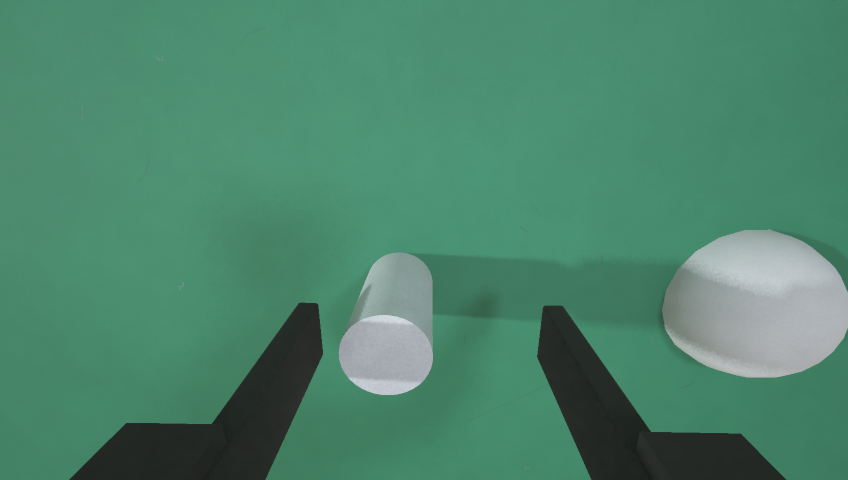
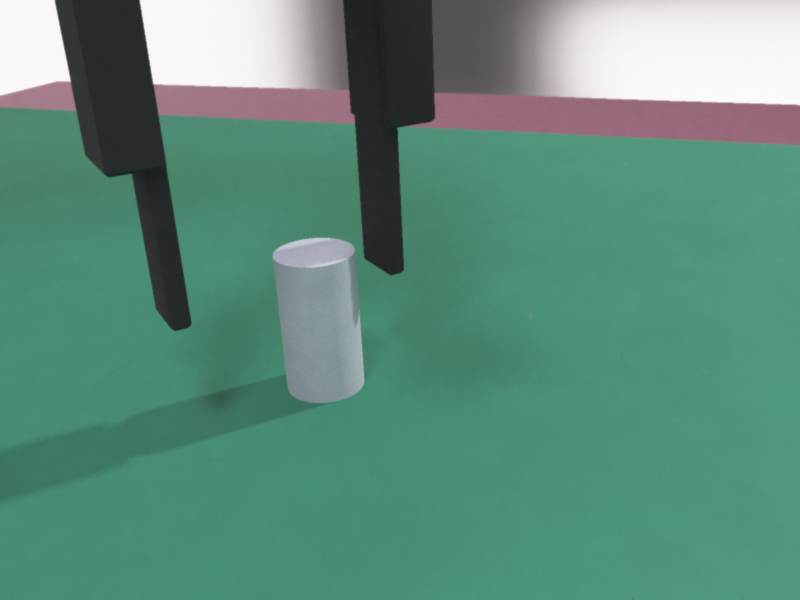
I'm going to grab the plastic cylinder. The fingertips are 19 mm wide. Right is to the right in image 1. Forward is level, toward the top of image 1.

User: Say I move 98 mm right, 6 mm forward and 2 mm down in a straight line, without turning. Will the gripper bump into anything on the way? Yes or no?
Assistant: Yes
